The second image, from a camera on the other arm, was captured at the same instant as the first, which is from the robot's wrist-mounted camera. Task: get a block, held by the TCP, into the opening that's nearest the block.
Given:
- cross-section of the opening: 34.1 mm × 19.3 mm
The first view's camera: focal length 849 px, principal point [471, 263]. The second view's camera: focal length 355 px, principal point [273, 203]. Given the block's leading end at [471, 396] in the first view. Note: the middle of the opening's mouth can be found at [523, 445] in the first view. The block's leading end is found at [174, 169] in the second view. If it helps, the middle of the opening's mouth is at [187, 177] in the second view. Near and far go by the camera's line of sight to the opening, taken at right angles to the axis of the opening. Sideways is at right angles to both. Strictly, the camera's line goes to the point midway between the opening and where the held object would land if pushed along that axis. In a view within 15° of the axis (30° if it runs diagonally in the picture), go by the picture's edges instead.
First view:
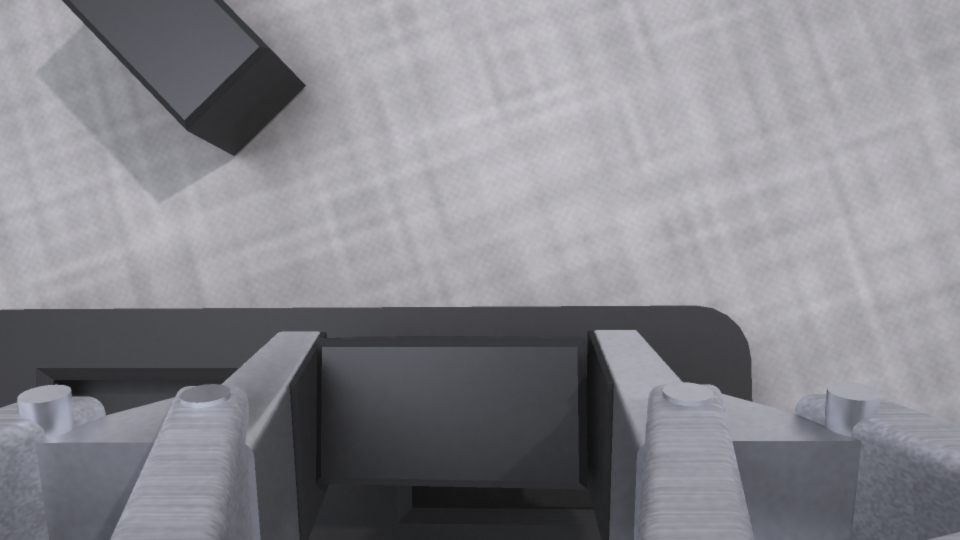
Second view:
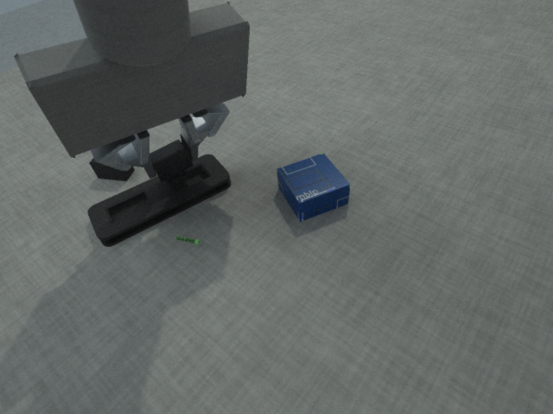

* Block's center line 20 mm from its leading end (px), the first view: [450, 411]
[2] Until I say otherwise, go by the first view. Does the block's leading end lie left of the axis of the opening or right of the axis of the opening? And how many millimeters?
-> Left, 7 mm
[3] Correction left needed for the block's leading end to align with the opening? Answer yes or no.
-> No
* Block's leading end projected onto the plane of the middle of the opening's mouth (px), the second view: [177, 176]
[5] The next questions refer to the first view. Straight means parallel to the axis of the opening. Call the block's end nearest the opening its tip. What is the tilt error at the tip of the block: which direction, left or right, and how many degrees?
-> Right, 4°
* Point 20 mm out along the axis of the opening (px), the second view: [181, 161]
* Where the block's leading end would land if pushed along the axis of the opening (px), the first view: [475, 391]
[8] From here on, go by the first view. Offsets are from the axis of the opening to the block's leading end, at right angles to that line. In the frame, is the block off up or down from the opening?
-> up
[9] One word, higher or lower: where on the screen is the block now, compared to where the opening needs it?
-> higher
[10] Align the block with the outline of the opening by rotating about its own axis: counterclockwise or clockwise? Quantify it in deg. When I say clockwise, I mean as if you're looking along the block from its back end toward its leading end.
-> 0 degrees
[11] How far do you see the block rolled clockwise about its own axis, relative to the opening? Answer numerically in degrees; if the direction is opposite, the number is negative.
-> 0
